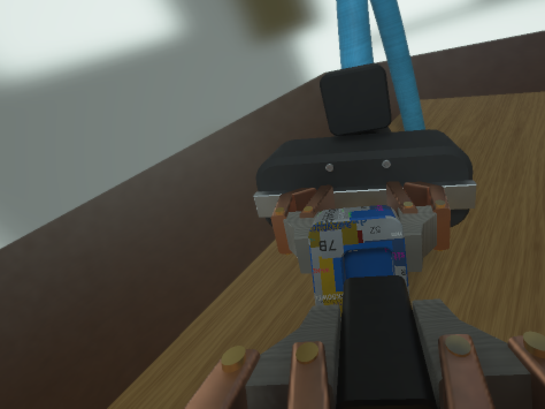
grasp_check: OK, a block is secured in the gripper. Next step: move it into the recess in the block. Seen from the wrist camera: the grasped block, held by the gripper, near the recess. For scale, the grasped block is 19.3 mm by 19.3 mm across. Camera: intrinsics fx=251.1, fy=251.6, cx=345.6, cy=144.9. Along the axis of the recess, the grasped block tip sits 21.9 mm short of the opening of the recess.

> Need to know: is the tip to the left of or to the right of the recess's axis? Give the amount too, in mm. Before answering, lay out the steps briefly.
Tip at (375, 300), recess at (369, 275)
Gap along the axis ≈ 21.9 mm
Pushed straight in, it lands at (371, 265)
Its miss has a component of 2.7 px right
Scale that way ≈ 2.46 px/mm
Offset = 2.7 / 2.46 = 1.1 mm
Final answer: Right, 1.1 mm
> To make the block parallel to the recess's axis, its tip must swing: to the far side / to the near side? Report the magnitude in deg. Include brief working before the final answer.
If it were straight, the block would be seen about 34° from end-on
It's seen about 45° from end-on
Its back end leans 45 - 34 = 11° to the far side, so its tip points to the near side
Final answer: Far side, 11°
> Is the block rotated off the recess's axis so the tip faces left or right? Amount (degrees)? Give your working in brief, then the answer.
Tip at (375, 300)
20 mm back along its center line: (381, 369)
If it were straight, that would be at (382, 356)
The difference has a component of 1.6 px left
At about 4.16 px/mm, that's 1.6 / 4.16 = 0.4 mm
Its back end leans asin(0.4 / 20) = 1° that way, so its tip points right
Final answer: Right, 1°
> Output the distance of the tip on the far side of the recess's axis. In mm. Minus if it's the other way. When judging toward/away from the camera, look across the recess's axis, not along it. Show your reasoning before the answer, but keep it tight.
Tip at (375, 300), recess at (369, 275)
Gap along the axis ≈ 21.9 mm
Pushed straight in, it lands at (371, 265)
Its miss has a component of 10.0 px to the near side
Scale that way ≈ 2.41 px/mm
Offset = 10.0 / 2.41 = 4.1 mm
Final answer: -4.1
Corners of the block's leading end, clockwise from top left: (344, 278), (402, 275), (405, 323), (349, 325)
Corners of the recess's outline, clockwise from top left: (341, 252), (393, 248), (397, 298), (346, 301)
